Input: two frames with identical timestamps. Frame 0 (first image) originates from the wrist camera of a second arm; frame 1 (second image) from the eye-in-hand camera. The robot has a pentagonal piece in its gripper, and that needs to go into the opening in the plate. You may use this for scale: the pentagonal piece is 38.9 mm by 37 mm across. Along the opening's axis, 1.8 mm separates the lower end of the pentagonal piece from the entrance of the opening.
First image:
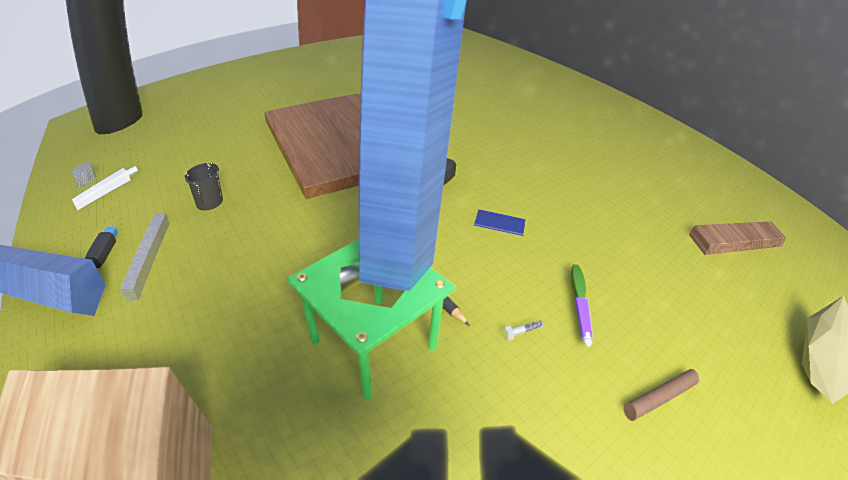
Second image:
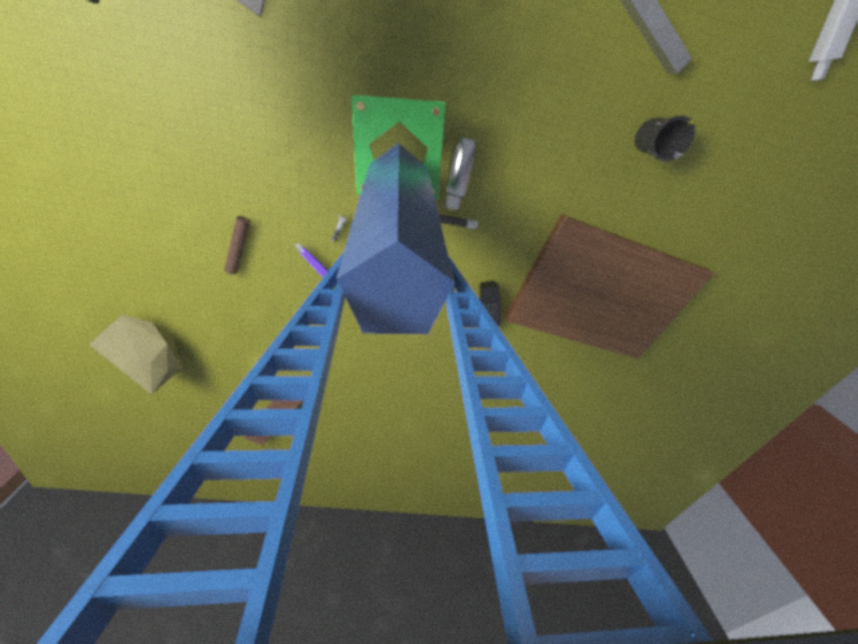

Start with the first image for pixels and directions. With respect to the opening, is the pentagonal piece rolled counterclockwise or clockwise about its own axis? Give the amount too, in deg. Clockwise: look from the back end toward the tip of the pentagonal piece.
0 deg

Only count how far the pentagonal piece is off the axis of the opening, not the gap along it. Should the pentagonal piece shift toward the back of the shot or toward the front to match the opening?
Toward the front

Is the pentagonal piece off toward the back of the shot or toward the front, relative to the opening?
Toward the back

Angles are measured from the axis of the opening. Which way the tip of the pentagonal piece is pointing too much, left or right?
It points too much to the left.

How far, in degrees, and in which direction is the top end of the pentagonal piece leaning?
2° to the right

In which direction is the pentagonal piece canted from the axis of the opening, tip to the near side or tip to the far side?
near side
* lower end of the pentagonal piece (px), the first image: [392, 264]
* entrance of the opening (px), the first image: [374, 278]
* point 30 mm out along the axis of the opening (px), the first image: [373, 230]
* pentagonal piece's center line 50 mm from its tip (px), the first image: [398, 175]
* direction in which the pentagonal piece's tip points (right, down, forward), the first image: [-0.09, 0.80, 0.59]
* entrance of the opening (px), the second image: [398, 157]
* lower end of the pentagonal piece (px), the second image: [398, 175]
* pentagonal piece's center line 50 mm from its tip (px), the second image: [398, 200]
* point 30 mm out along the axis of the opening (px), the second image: [397, 164]
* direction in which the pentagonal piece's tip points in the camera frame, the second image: [-0.07, -0.62, 0.78]
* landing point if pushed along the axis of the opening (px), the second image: [398, 175]
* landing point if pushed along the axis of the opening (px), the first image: [392, 267]

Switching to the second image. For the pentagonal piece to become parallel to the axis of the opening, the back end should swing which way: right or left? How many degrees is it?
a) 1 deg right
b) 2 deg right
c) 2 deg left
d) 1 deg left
c

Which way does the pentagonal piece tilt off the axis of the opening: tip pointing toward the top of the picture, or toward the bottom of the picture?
up

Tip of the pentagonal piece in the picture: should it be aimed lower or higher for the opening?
lower

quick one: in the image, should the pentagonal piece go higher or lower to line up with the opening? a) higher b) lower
a

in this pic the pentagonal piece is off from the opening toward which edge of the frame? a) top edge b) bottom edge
b
